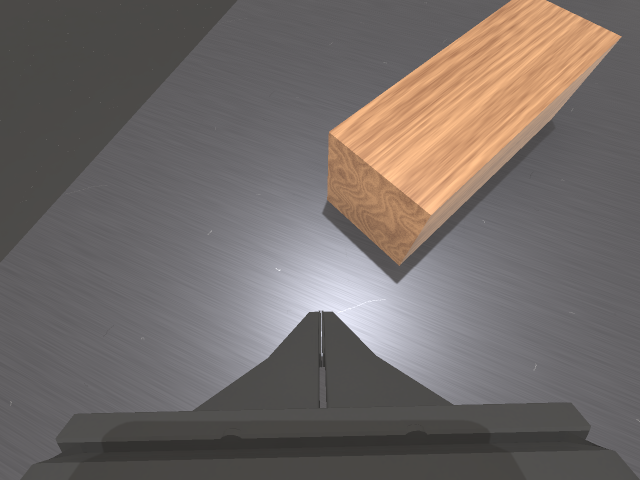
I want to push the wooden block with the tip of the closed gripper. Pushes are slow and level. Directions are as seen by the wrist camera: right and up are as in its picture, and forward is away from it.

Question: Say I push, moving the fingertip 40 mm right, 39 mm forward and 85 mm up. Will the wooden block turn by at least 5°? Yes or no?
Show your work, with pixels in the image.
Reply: The push goes from (321, 316) to (406, 112).
In the image, it goes mostly up.
The center of mass is at (464, 124). Projected to the push's height, it's at (481, 90).
The push's line passes left of the center of mass.
Pushing up, left of the center of mass, turns it clockwise.
Answer: Yes

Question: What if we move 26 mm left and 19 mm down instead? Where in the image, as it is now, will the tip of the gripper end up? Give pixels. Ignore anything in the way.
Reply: (245, 372)
